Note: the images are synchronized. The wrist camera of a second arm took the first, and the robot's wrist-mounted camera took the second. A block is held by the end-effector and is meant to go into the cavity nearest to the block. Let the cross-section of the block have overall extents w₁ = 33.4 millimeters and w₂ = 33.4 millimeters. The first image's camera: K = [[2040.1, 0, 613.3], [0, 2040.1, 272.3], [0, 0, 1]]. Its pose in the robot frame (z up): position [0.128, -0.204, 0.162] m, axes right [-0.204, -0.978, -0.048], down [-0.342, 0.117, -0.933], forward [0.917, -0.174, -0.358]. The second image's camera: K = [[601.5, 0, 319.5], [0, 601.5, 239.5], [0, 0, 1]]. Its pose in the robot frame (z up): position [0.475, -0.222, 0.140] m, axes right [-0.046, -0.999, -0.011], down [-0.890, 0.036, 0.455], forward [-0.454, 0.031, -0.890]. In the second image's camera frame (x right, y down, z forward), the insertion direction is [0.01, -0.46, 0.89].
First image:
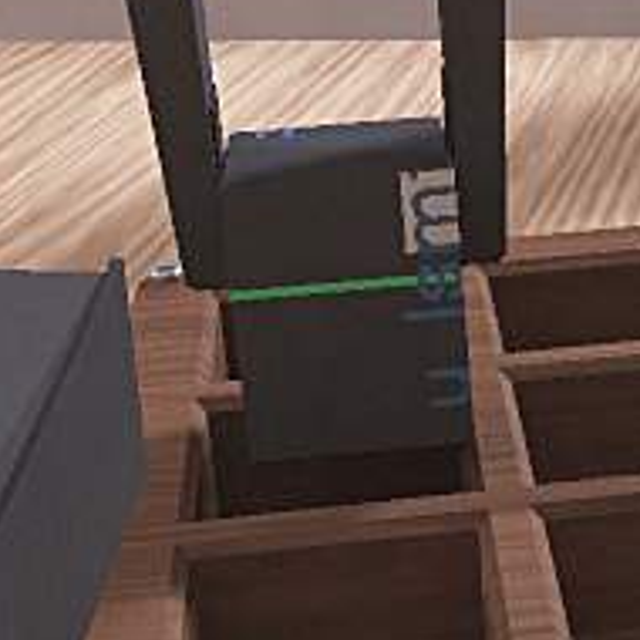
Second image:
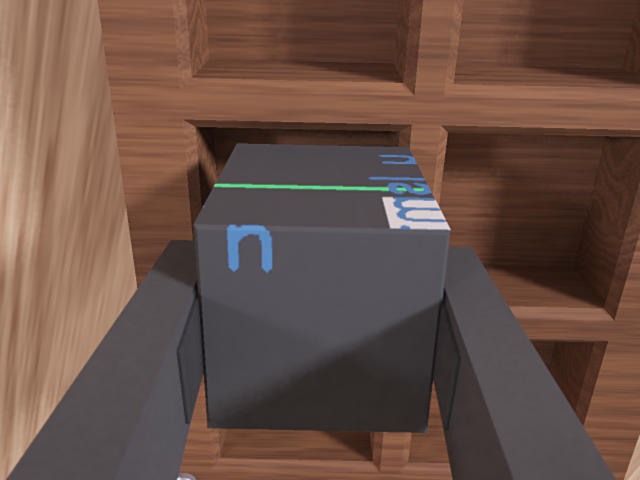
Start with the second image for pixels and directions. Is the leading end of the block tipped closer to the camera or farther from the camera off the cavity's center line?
farther
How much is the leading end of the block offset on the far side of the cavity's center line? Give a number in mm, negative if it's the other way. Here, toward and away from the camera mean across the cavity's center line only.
-2.1
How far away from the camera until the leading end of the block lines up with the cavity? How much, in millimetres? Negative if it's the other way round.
2.1
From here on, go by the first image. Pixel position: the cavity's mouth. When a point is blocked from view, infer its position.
x=331, y=441
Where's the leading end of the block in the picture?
x=361, y=415
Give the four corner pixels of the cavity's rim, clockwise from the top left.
x=204, y=401, x=452, y=377, x=471, y=486, x=191, y=515
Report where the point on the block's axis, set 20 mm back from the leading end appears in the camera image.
x=350, y=294
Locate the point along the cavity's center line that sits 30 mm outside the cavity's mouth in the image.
x=311, y=262
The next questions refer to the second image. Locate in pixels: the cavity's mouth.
x=296, y=225
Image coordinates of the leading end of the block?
x=321, y=224
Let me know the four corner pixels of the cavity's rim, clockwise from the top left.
x=193, y=129, x=400, y=134, x=386, y=308, x=207, y=304
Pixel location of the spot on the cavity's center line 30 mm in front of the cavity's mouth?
x=288, y=302
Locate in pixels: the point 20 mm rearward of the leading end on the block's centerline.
x=320, y=266
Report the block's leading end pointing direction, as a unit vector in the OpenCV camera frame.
[0.01, -0.40, 0.92]
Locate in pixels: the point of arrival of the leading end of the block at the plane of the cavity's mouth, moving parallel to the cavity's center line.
x=321, y=217
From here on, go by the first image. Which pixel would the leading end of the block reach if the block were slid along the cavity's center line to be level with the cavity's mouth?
x=363, y=433
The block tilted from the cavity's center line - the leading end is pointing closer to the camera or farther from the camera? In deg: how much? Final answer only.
4° closer
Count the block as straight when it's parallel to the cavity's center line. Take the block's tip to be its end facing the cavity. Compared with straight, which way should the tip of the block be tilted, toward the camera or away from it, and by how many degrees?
Away from the camera, 4°
